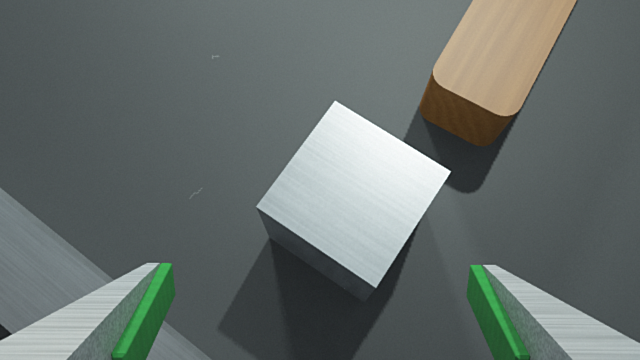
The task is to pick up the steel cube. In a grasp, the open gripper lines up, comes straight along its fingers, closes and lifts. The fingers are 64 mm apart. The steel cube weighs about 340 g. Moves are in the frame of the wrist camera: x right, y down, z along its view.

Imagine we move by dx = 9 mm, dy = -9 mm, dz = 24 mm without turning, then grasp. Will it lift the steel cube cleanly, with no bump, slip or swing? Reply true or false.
false
